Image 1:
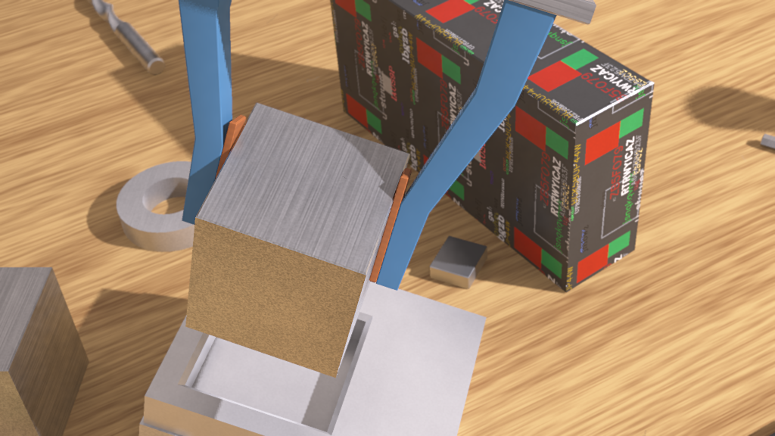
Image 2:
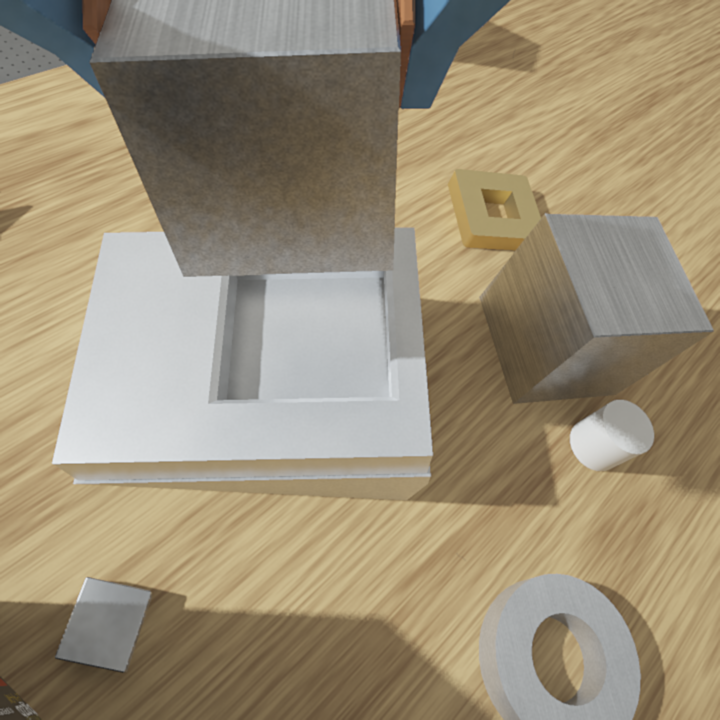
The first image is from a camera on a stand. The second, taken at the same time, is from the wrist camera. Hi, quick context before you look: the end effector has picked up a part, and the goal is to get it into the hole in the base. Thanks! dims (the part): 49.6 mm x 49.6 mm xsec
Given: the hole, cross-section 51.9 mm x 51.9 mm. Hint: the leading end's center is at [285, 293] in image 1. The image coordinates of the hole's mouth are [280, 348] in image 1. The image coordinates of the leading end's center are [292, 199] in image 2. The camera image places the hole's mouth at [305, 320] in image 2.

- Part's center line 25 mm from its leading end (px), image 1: [295, 246]
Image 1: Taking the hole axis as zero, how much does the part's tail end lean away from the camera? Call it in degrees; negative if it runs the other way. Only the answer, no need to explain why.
-4
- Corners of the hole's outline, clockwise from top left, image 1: [236, 276], [366, 318], [327, 429], [185, 381]
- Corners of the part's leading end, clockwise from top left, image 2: [207, 138], [384, 132], [393, 271], [183, 278]
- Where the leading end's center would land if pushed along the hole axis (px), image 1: [271, 369]
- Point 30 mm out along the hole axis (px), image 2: [296, 262]
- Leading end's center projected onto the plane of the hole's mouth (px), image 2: [306, 293]
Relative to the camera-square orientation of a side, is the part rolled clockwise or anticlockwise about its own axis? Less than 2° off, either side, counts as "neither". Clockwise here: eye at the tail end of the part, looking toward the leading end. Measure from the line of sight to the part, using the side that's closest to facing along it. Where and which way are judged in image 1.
Clockwise
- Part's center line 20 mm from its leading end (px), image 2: [281, 134]
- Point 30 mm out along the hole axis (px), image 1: [290, 296]
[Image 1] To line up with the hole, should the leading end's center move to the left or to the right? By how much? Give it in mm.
2 mm right
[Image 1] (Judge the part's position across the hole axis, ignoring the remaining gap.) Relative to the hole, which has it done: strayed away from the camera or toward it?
toward
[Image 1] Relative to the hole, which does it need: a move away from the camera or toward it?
away
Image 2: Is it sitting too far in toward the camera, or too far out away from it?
Too far out away from it
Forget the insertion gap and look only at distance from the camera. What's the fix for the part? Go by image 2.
Move it toward the camera.
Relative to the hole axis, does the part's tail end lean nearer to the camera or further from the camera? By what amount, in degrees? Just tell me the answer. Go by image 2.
4° further
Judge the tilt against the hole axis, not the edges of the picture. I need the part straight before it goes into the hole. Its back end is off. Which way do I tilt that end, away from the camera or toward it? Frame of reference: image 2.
Toward the camera.
